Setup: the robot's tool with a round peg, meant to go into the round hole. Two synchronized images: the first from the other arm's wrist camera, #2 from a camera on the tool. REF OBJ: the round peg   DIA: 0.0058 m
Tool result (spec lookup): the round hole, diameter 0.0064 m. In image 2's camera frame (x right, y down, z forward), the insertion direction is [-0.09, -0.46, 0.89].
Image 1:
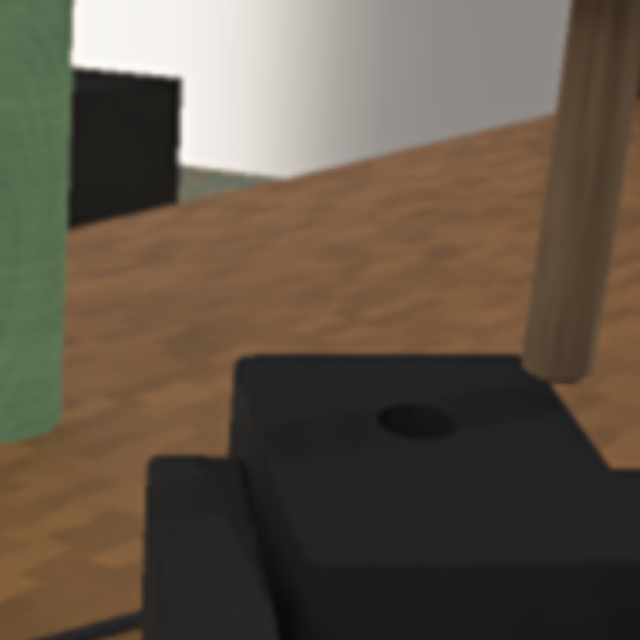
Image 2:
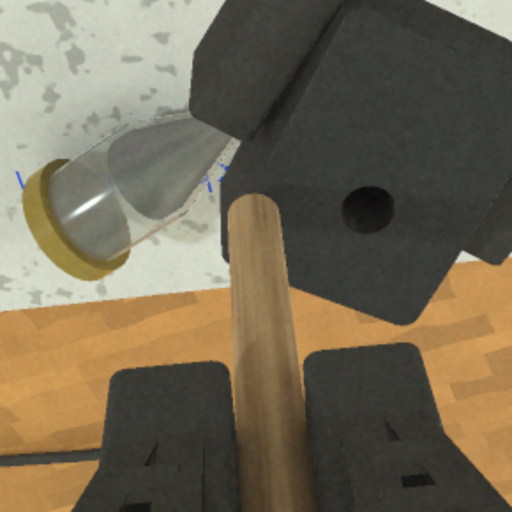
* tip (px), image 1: (556, 371)
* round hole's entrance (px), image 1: (417, 421)
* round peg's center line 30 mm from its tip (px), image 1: (608, 18)
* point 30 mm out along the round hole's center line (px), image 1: (458, 63)
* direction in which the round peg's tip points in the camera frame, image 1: [-0.01, 0.92, 0.40]
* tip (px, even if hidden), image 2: (253, 214)
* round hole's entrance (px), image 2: (367, 210)
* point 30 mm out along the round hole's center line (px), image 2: (416, 380)
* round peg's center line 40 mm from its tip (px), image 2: (275, 479)
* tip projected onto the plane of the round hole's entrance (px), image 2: (252, 204)
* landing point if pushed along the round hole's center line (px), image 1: (553, 395)
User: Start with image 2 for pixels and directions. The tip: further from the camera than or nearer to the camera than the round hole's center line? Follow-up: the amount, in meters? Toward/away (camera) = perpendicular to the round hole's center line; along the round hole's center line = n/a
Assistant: nearer, 0.004 m
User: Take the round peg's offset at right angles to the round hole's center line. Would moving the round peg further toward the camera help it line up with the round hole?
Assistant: No
